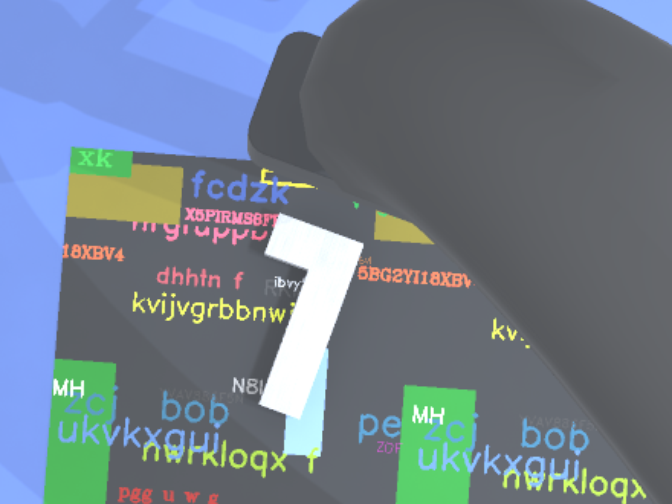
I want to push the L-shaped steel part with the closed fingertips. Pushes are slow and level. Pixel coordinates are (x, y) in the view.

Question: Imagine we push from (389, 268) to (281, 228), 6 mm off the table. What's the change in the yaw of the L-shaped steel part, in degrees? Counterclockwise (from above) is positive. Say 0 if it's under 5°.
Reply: 43
